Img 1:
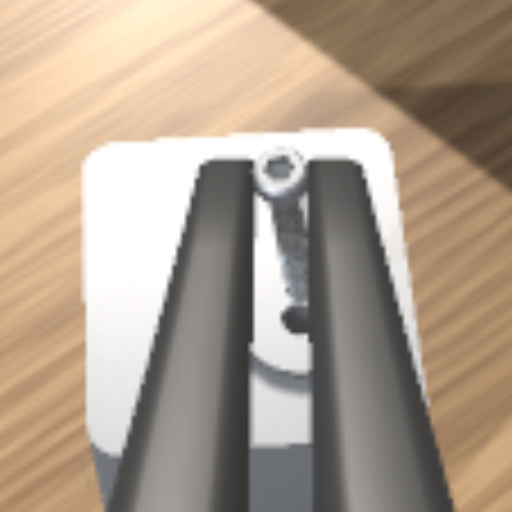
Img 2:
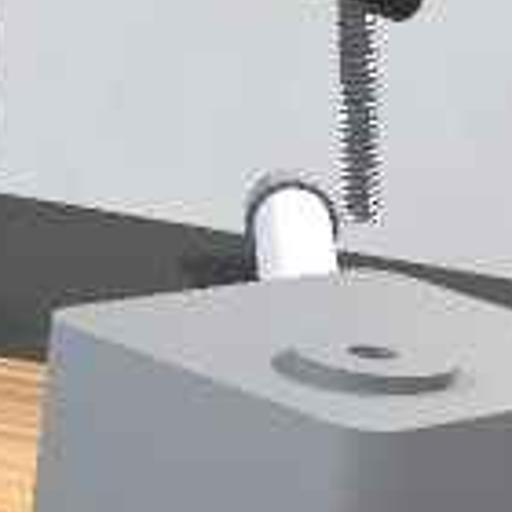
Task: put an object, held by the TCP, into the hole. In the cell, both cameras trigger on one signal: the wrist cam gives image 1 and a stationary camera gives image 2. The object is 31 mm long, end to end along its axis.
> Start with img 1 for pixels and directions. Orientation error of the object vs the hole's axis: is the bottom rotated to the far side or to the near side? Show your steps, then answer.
If it were straight, the object would be seen about 32° from end-on
It's seen about 26° from end-on
Its upper end leans 32 - 26 = 6° to the near side, so its bottom points to the far side
So: far side
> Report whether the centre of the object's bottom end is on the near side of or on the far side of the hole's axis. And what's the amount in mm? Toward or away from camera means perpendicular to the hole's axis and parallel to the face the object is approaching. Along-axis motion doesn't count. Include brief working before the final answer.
Img 1: bottom at [301, 289], hole at [299, 318]
Img 2: bottom at [360, 218], hole at [373, 352]
Let g be the gap along the axis, d the offset away from img 1's camera, and s the offset to the right in img 1
s ≈ 0.1 mm
In img 1 it looks 3.7 mm out along the axis: 0.52 g + 0.85 d = 3.7
In img 2 it looks 12.6 mm out along the axis: 0.97 g + 0.17 d - 0.18 s = 12.6
Solving: g = 13.7 mm, d = -4.0 mm
So: 4.0 mm to the near side
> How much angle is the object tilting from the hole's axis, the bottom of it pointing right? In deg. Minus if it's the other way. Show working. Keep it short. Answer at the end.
Bottom at [301, 289]
30 mm back along its center line: [280, 172]
If it were straight, that would be at [303, 147]
The difference has a component of 23.0 px left
At about 8.8 px/mm, that's 23.0 / 8.8 = 2.6 mm
Its upper end leans asin(2.6 / 30) = 5° that way, so its bottom points right
So: 5
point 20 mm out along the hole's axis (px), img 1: [301, 236]
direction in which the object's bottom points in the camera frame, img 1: [0.09, 0.47, 0.88]
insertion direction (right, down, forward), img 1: [0.00, 0.57, 0.82]
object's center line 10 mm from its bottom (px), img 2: [358, 115]
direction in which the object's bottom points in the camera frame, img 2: [0.04, 0.96, 0.26]
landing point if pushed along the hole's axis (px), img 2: [342, 356]
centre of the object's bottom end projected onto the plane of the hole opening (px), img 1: [300, 344]
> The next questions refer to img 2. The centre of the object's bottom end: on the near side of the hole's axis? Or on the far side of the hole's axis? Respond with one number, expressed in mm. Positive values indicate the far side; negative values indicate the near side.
-2.9
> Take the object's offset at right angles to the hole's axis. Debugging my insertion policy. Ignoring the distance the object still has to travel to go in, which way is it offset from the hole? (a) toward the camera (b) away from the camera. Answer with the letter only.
a
